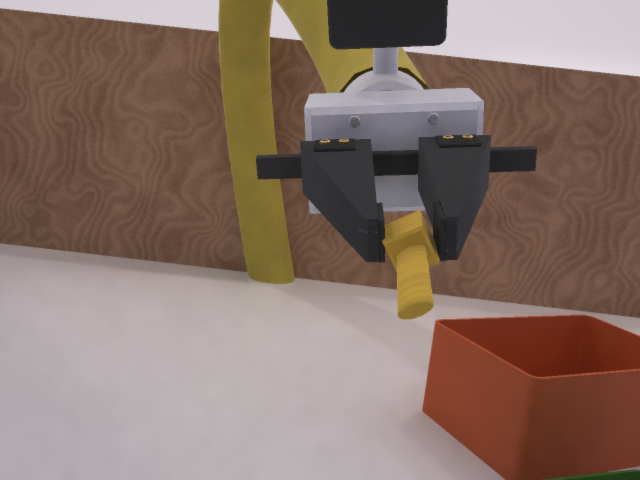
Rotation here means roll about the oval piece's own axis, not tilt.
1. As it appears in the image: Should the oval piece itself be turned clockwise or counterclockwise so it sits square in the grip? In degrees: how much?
clockwise, 24°

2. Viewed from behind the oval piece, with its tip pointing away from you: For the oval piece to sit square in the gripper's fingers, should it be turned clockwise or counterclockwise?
counterclockwise
